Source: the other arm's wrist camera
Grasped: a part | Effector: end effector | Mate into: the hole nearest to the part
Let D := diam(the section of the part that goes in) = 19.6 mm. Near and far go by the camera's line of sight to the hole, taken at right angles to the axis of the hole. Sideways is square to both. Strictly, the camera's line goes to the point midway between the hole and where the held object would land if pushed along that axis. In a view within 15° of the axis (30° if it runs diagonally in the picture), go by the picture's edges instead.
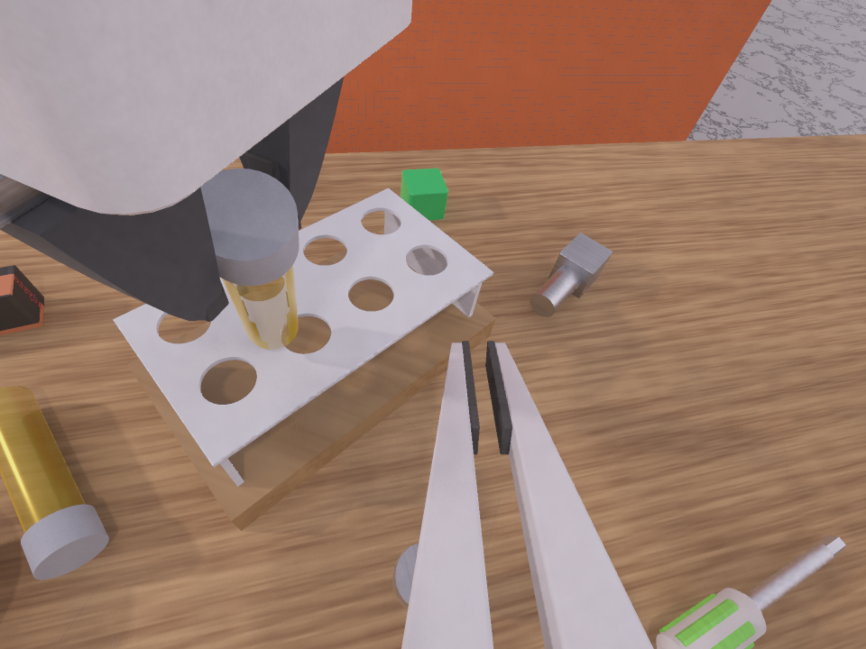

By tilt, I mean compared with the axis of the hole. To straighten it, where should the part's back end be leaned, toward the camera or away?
It should be leaned away from the camera.

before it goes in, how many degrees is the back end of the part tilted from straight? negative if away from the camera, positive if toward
+19°

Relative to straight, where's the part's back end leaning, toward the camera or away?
It's leaning toward the camera.

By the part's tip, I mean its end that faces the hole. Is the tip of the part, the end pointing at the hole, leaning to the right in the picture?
No

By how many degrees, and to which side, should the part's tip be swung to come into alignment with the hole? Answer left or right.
2 degrees, right

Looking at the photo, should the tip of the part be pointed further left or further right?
It should be pointed further right.

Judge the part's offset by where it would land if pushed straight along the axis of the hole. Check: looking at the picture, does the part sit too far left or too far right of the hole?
Too far left

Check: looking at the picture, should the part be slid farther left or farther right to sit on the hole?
Farther right
